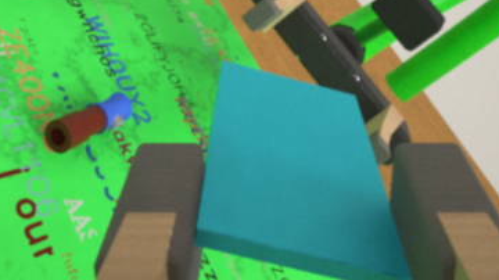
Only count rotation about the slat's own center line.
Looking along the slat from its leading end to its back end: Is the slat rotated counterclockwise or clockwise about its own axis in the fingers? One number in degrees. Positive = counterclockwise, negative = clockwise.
16
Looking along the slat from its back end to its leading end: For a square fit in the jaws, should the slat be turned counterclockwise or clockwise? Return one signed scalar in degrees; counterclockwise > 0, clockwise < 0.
16
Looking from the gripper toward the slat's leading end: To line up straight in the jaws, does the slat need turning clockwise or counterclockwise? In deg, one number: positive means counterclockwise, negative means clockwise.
16
